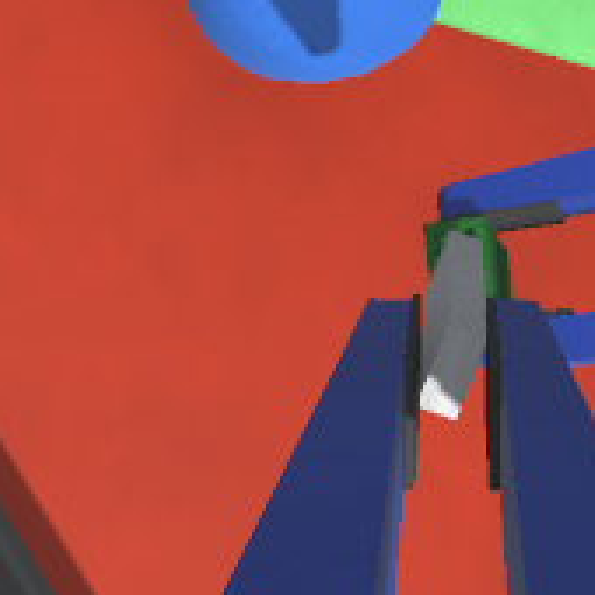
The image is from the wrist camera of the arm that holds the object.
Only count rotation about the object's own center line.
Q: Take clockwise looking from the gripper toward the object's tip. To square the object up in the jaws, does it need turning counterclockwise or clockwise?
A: Counterclockwise
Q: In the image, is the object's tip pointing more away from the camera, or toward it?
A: Away
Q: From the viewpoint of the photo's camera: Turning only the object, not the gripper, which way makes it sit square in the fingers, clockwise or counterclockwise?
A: Counterclockwise
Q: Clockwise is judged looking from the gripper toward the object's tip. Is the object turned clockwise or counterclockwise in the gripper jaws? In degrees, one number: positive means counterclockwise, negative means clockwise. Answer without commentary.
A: -20
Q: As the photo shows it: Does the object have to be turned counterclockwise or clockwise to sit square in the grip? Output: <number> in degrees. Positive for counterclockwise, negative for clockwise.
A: 20
